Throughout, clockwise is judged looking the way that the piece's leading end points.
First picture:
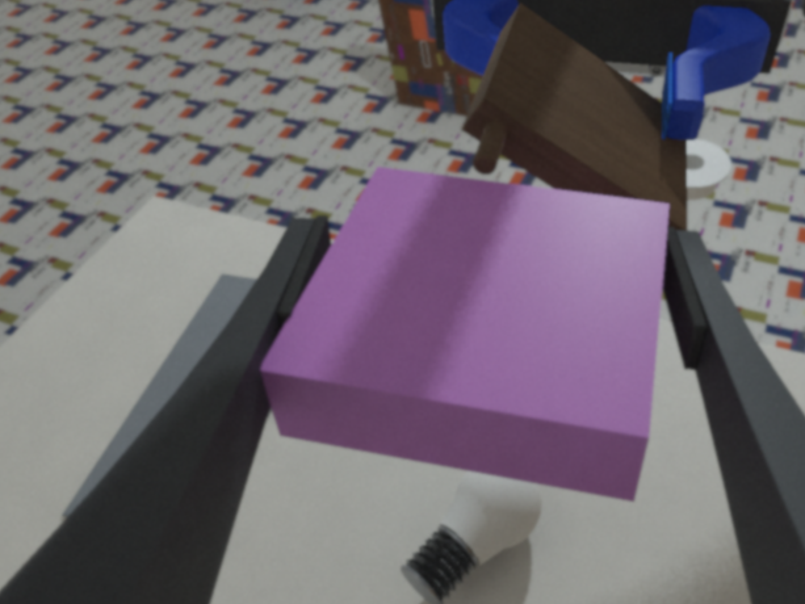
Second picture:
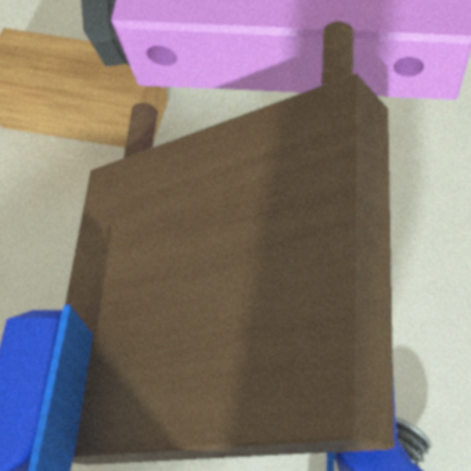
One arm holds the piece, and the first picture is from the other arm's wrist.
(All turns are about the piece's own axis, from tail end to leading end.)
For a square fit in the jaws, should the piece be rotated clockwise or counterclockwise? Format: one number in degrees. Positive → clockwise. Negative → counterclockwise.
32
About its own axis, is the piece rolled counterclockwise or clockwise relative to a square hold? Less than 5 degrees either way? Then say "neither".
Counterclockwise
